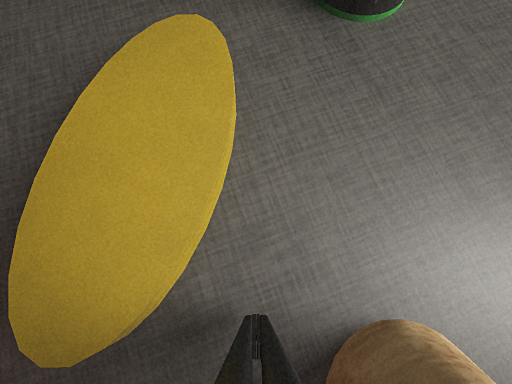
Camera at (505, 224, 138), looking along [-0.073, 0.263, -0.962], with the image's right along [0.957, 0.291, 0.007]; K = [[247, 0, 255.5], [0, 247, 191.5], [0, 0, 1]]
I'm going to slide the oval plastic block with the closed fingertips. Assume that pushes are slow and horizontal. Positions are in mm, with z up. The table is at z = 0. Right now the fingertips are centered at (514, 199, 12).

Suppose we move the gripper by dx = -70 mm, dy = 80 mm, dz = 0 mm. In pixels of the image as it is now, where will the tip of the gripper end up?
(178, 131)

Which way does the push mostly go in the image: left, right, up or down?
up

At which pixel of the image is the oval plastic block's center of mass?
(143, 162)

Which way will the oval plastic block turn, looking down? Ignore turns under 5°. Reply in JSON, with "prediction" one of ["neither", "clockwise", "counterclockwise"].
{"prediction": "counterclockwise"}
